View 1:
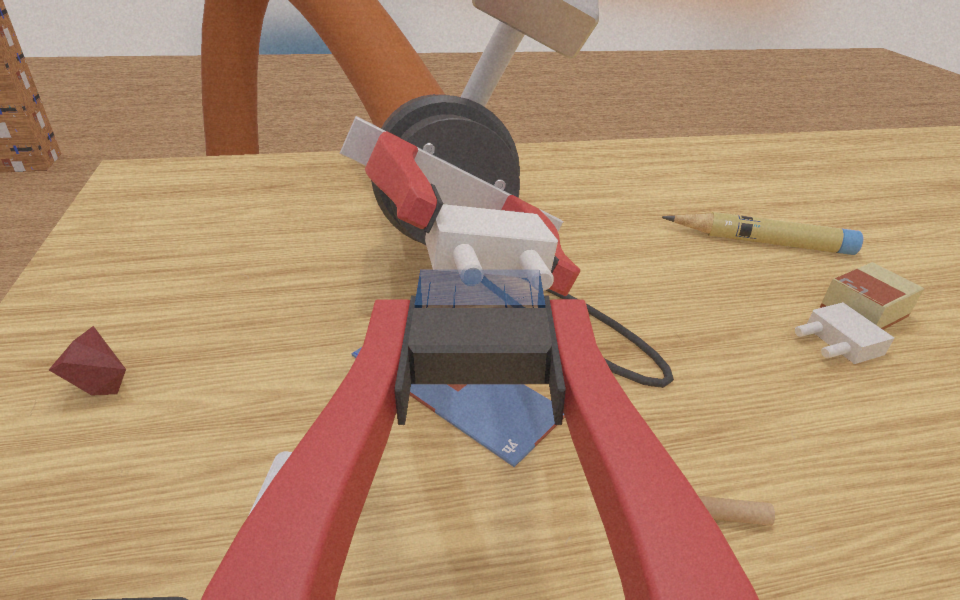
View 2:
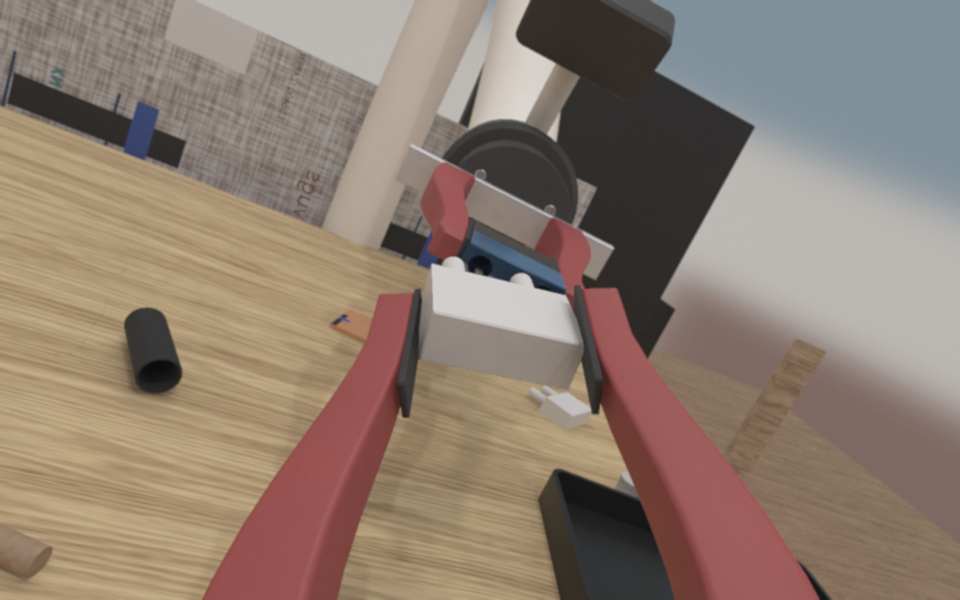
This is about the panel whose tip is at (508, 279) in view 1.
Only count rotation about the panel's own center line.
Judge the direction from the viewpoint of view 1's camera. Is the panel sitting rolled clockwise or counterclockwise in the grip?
counterclockwise
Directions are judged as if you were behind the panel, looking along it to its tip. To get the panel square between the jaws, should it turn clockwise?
no
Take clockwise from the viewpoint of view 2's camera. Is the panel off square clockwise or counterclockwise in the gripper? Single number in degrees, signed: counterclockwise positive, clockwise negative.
-18.8
